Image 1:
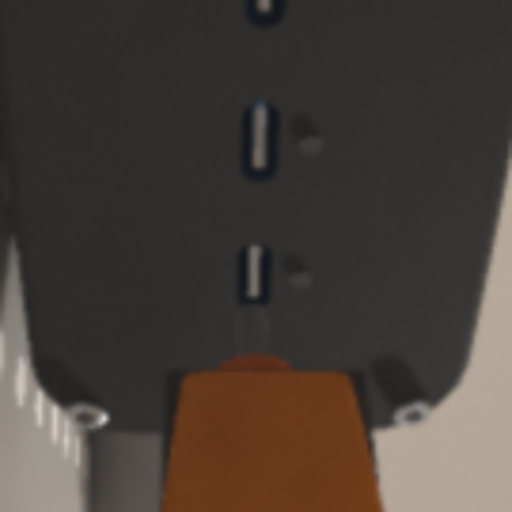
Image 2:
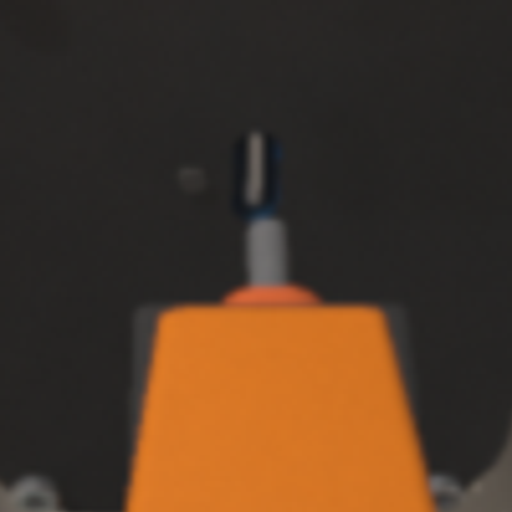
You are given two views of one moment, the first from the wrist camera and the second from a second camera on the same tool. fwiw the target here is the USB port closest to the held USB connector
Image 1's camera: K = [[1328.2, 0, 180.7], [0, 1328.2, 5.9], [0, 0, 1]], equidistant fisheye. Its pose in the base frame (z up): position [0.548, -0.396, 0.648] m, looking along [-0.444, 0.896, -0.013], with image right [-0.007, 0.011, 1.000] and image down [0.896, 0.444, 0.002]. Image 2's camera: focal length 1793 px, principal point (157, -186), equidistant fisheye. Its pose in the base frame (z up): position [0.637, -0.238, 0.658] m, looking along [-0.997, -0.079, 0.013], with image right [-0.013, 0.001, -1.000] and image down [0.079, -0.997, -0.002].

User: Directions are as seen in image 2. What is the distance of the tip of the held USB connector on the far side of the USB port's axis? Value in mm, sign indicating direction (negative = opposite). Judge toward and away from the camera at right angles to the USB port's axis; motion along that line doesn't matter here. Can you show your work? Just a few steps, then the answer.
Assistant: Image 2: tip at (266, 258), USB port at (255, 178)
Image 1: tip at (250, 332), USB port at (254, 277)
Let g be the gap along the axis, d the offset away from image 2's camera, and s the offset to the right in image 2
s ≈ 0.5 mm
In image 2 it looks 5.5 mm out along the axis: 0.72 g + 0.7 d = 5.5
In image 1 it looks 5.0 mm out along the axis: 0.72 g - 0.7 d = 5.0
Solving: g = 7.3 mm, d = 0.4 mm
Final answer: 0.4

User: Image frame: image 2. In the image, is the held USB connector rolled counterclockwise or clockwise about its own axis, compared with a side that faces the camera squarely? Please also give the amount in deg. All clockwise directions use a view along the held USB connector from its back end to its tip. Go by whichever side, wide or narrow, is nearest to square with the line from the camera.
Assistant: clockwise, 4 deg

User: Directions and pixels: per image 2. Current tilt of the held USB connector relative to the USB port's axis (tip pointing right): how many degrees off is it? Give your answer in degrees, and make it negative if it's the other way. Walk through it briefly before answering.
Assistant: Tip at (266, 258)
10 mm back along its center line: (271, 373)
If it were straight, that would be at (271, 374)
The difference has a component of 0.2 px left
At about 15.81 px/mm, that's 0.2 / 15.81 = 0.0 mm
Its back end leans asin(0.0 / 10) = 0° that way
Final answer: 0

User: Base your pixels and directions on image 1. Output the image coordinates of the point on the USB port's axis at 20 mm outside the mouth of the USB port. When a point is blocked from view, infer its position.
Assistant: (260, 445)

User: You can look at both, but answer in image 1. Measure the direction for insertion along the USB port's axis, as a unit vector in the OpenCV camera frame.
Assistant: [0.01, -0.56, 0.83]

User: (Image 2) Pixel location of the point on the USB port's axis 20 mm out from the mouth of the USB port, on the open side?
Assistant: (264, 405)

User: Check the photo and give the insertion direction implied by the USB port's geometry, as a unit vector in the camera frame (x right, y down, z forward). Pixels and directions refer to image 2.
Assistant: [0.01, -0.56, 0.83]

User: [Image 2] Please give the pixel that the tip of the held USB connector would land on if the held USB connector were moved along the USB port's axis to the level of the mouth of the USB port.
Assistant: (263, 181)

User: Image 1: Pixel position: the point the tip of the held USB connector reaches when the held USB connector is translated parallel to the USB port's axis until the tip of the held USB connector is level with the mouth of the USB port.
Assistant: (248, 275)

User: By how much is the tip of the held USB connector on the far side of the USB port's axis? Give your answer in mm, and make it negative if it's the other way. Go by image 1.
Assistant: -0.4
